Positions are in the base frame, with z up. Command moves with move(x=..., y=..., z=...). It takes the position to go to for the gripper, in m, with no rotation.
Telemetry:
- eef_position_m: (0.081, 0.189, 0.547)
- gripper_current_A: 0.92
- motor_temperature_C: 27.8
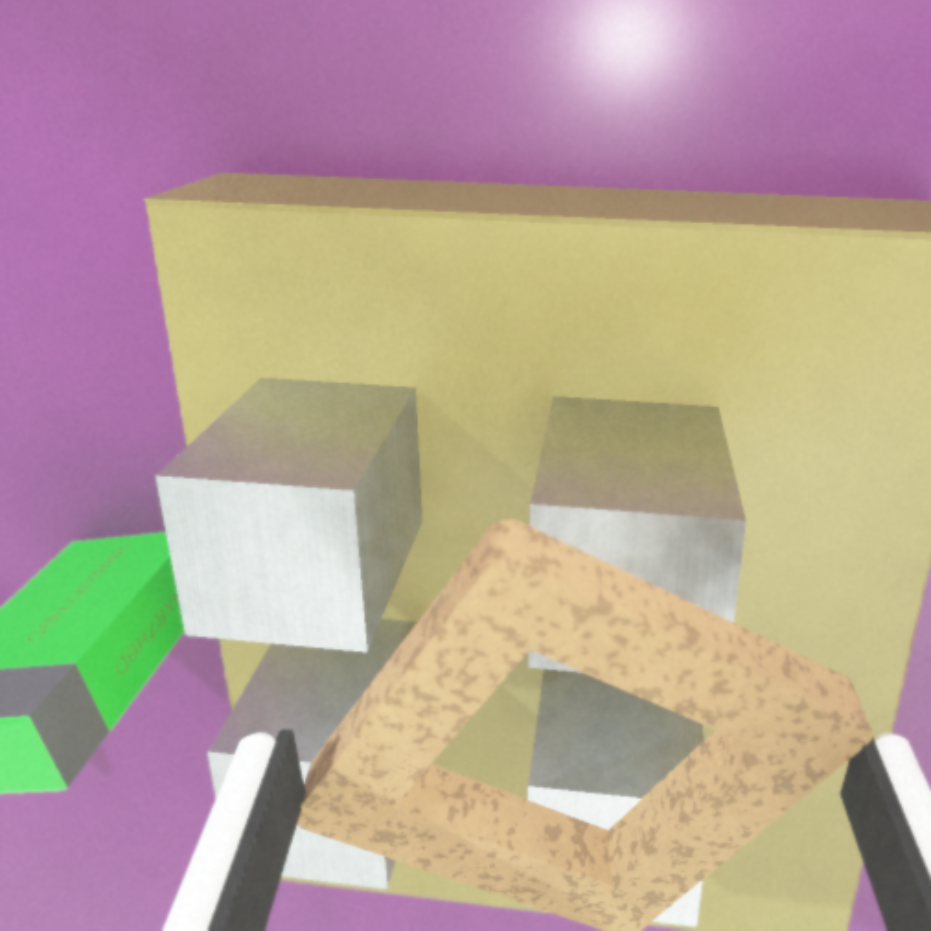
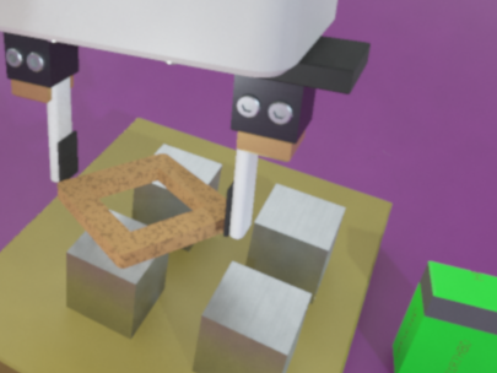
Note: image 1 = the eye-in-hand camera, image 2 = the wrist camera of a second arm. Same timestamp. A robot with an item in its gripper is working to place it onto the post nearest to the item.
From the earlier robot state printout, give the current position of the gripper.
(0.081, 0.189, 0.547)

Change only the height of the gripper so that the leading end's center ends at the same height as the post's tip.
move(x=0.081, y=0.189, z=0.533)

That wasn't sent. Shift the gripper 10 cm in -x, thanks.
move(x=-0.019, y=0.189, z=0.547)
